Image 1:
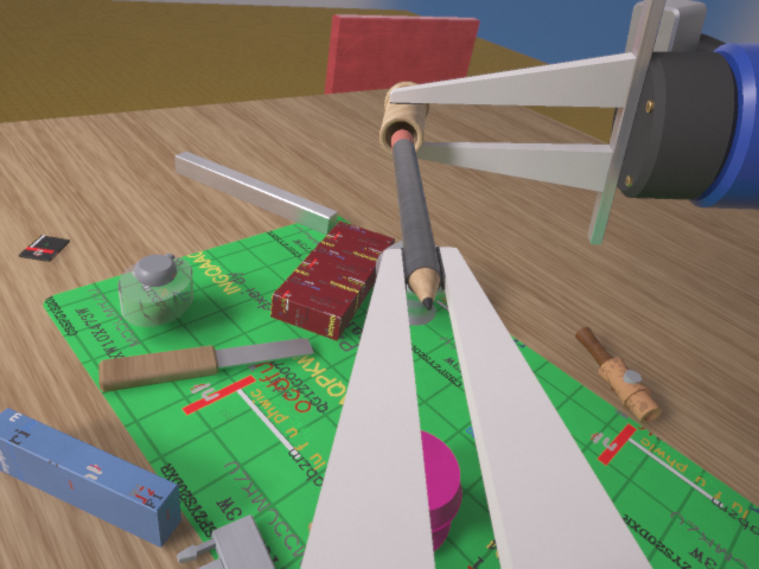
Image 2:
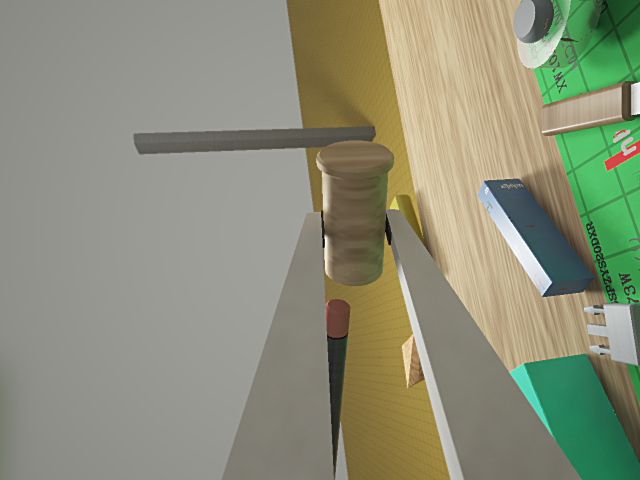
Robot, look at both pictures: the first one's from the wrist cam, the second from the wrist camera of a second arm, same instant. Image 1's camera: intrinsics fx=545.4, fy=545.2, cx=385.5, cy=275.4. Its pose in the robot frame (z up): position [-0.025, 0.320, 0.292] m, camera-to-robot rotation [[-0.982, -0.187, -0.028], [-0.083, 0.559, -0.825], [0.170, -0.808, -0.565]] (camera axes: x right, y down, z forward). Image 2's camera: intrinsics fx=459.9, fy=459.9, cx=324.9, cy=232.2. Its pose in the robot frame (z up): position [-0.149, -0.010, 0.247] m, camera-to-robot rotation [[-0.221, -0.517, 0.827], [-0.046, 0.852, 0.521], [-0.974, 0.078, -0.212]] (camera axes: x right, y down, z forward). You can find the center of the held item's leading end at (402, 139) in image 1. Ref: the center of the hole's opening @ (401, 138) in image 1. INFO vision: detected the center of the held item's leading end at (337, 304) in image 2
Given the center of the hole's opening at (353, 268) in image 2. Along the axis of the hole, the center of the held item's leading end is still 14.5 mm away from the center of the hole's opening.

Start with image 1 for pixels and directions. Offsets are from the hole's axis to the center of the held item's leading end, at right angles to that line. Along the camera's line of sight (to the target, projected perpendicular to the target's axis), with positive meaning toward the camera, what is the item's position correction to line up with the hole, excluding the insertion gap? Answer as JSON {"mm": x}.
{"mm": -5.9}

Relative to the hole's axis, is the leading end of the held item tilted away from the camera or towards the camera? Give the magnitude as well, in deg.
6° away

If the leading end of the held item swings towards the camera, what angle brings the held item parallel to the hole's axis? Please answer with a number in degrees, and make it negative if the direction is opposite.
6

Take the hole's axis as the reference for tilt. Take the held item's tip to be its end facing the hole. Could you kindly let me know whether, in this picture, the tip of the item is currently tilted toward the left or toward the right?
The tip is tilted toward the left.

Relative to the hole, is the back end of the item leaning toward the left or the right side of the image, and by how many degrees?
Toward the right side, 6 degrees
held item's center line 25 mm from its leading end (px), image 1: (405, 162)
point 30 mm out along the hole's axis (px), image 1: (395, 168)
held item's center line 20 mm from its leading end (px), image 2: (334, 349)
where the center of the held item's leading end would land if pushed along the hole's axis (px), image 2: (337, 272)
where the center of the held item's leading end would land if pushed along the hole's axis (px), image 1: (404, 126)

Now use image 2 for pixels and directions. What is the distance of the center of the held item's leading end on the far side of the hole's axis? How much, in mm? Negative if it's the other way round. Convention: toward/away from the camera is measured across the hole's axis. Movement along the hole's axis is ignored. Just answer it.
-1.9

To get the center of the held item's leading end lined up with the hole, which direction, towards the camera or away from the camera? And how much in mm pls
1.9 mm away
